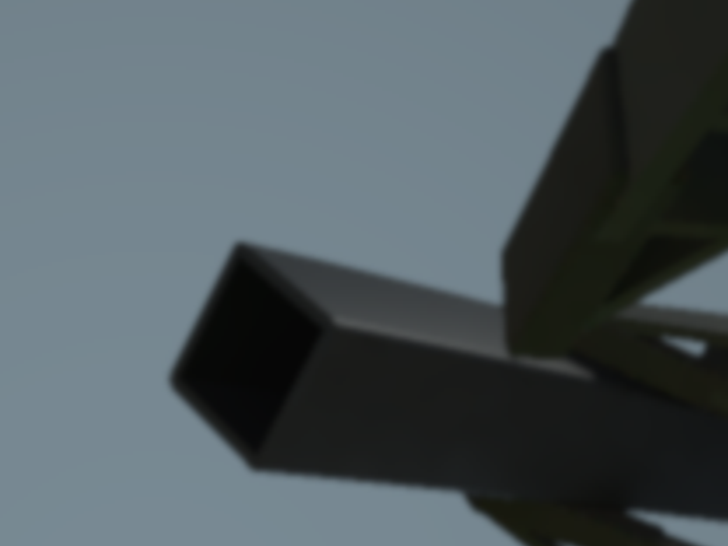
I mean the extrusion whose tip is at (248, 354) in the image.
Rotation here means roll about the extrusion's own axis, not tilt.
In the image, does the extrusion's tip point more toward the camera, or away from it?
Toward

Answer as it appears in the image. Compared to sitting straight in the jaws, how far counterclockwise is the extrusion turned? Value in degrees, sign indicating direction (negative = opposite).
-5

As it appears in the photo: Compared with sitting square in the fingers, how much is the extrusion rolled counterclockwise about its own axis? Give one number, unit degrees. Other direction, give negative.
-5
